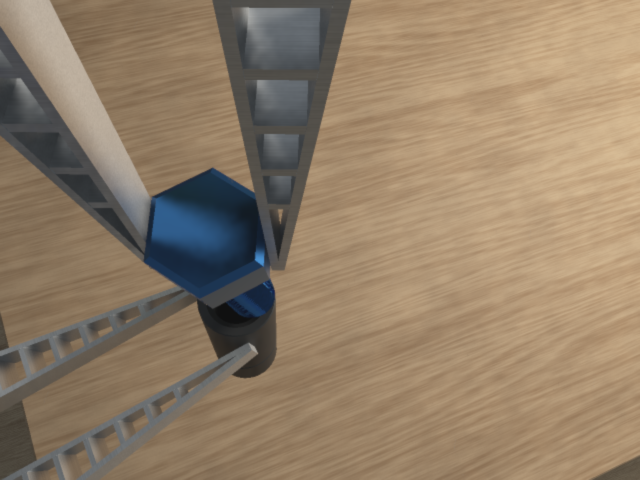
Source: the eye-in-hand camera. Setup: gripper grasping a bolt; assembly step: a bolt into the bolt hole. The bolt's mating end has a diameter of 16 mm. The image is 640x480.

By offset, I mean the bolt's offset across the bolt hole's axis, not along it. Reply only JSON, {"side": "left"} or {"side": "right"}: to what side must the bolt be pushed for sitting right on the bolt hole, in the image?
{"side": "left"}
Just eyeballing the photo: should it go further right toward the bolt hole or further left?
It should go further left.
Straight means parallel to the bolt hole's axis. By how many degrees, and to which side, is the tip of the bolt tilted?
6° to the right
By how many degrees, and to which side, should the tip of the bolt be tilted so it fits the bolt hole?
6° to the left
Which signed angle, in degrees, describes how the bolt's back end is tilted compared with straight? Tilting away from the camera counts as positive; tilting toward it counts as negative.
-9°
